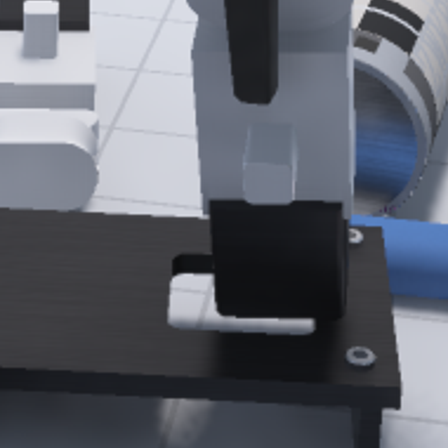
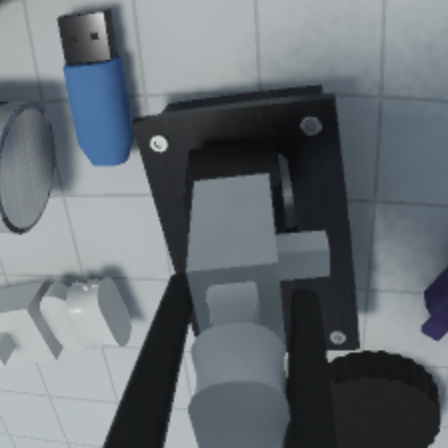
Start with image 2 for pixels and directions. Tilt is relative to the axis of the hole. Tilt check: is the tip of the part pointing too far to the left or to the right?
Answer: left
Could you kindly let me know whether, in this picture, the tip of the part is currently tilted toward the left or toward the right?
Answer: The tip is tilted toward the left.
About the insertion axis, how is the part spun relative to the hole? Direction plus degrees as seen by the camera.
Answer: CW 5°
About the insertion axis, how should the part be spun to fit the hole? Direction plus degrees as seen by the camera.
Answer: CCW 5°
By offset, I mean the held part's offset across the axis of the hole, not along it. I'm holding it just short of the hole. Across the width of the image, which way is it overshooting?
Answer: To the left.
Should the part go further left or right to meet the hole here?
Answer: right
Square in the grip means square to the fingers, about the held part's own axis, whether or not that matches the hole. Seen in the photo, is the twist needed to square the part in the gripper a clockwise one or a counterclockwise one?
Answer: It's a clockwise twist.
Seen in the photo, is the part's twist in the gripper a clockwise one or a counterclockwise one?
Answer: It's a counterclockwise twist.
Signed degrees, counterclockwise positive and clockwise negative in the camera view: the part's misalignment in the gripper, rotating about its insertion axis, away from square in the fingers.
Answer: 12°
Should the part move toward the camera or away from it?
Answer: away
